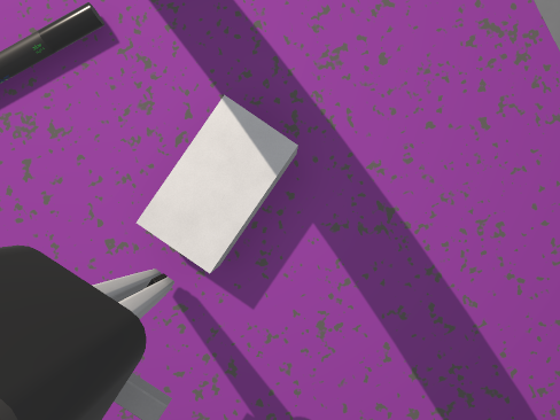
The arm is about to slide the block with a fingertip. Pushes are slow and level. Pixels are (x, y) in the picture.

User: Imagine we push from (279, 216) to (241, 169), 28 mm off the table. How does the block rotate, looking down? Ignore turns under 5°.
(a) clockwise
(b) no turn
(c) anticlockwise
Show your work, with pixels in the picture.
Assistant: In the picture, it goes mostly up.
The center of mass is at (221, 185).
The push's line passes right of the center of mass.
Pushing up, right of the center of mass, turns it counterclockwise.
Answer: c
